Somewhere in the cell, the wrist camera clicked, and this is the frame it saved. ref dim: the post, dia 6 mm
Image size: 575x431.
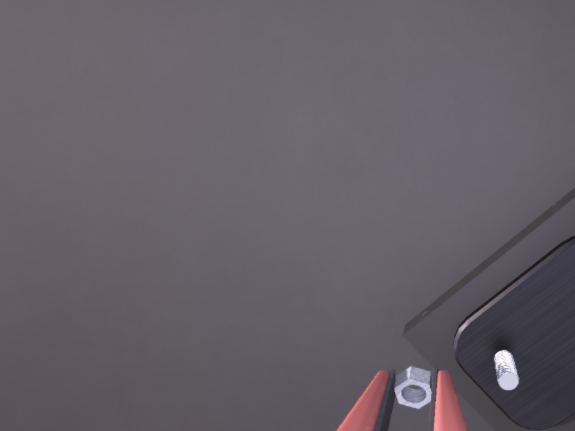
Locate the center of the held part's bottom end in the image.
(416,380)
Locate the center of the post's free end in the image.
(508,381)
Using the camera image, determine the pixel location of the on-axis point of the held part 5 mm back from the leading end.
(413,393)
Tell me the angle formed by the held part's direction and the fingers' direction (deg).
13
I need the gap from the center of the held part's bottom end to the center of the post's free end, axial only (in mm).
3.0
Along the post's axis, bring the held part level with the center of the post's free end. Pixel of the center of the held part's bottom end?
(416,374)
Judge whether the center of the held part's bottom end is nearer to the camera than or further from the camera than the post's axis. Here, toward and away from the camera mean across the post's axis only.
Nearer
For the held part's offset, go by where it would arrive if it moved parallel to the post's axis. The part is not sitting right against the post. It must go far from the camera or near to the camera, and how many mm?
Far from the camera, by 3.2 mm.
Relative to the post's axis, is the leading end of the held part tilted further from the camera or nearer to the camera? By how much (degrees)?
13 deg nearer
